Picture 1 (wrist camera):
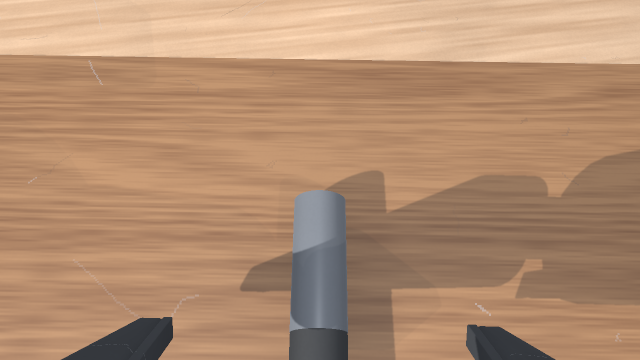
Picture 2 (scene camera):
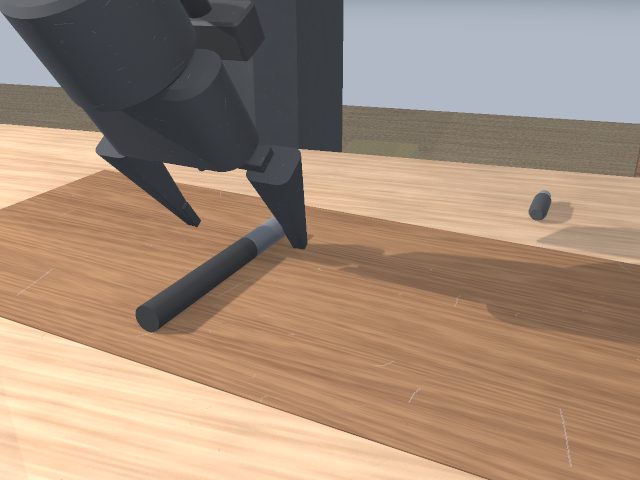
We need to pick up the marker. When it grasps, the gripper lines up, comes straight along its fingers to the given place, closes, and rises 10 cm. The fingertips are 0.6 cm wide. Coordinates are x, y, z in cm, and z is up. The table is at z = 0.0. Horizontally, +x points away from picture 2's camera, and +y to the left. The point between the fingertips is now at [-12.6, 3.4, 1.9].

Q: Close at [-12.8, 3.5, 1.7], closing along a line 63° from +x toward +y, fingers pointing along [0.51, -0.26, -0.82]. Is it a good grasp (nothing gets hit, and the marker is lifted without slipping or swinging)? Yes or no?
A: No
